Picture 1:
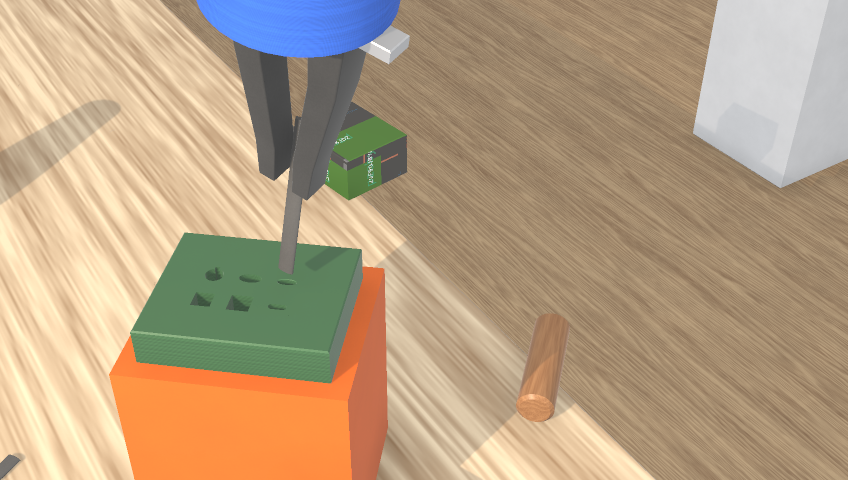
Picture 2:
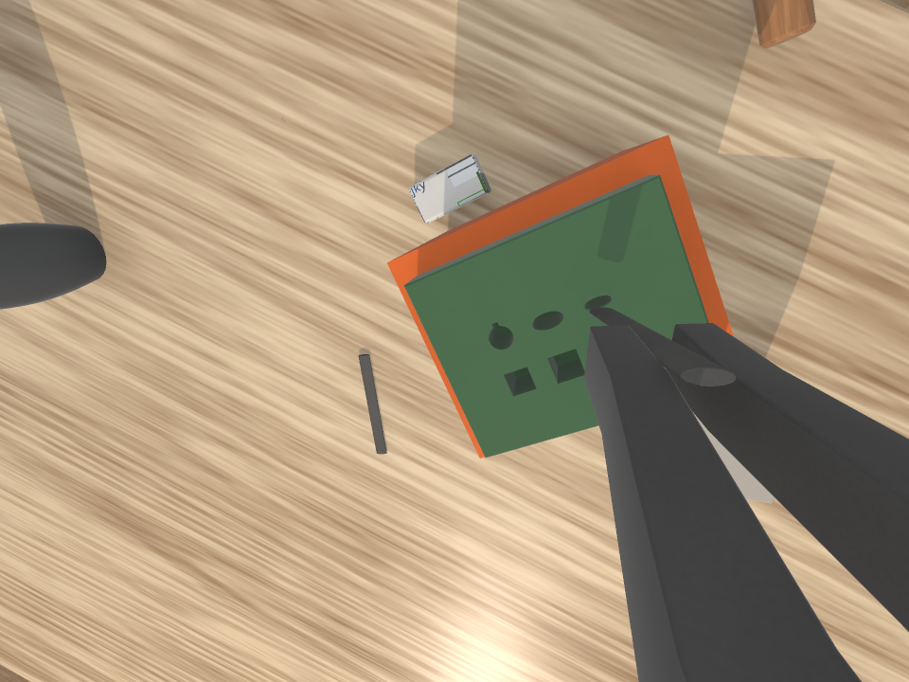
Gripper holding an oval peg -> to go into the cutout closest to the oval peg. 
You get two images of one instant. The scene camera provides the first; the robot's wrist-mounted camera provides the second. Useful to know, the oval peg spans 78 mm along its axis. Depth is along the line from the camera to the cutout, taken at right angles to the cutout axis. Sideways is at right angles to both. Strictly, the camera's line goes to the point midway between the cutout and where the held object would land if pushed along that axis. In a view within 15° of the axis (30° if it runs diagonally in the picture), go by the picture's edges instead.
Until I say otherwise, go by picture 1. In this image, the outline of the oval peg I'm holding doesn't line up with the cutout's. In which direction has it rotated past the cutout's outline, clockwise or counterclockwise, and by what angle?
Clockwise, 24.2°.
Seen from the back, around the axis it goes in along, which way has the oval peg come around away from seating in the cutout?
Clockwise
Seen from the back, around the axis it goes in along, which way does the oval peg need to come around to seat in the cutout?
Counterclockwise
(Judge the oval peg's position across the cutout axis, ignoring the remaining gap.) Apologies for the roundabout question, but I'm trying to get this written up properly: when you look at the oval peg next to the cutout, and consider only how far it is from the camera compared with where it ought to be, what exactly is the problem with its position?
It's too close to the camera
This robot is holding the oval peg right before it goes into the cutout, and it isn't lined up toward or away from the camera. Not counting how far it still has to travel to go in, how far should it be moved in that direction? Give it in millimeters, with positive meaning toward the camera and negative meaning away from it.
-1.3 mm
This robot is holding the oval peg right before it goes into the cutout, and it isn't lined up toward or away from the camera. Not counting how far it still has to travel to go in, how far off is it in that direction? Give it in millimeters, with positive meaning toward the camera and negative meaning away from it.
+1.3 mm
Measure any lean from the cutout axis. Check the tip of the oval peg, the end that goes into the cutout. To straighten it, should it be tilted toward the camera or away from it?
Away from it
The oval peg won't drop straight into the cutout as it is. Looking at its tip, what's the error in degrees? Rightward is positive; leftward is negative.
-9.7°
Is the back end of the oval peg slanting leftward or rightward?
It slants rightward.
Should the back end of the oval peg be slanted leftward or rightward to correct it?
It should be slanted leftward.
